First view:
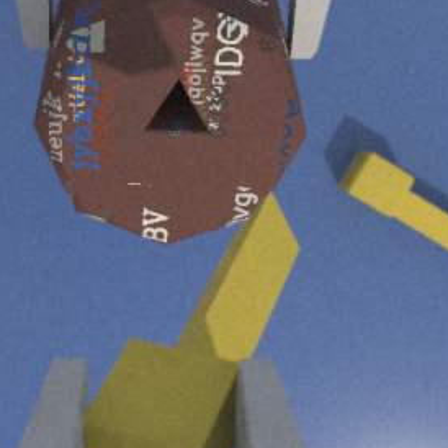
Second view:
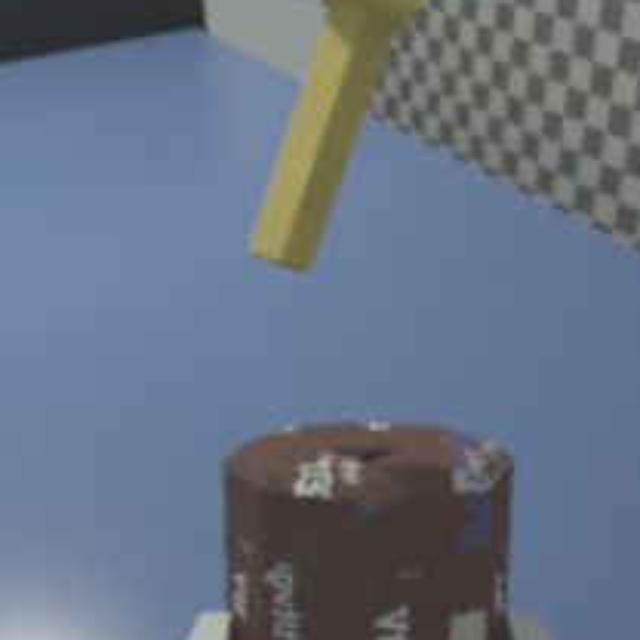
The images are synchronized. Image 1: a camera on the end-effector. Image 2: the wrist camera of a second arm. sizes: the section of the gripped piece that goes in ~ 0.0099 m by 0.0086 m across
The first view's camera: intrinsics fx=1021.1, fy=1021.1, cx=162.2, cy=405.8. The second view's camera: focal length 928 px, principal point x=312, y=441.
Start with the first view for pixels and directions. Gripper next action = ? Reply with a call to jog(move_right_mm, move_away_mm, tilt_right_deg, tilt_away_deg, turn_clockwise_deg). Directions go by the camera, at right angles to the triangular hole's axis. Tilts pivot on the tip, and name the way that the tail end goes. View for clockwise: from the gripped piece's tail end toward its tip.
jog(-12.6, -3.8, 20, 1, 2)
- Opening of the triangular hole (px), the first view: x=177, y=114
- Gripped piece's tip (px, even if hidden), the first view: x=269, y=222
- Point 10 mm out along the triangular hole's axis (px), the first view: x=177, y=145
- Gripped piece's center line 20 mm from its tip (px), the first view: x=228, y=304
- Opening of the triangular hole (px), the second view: x=364, y=452
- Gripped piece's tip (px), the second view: x=277, y=264
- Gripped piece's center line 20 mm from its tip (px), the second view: x=323, y=130
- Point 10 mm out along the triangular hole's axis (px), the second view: x=365, y=387
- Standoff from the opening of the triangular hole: 28.1 mm
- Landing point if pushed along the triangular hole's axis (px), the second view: x=279, y=450
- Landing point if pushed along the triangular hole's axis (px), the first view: x=256, y=128
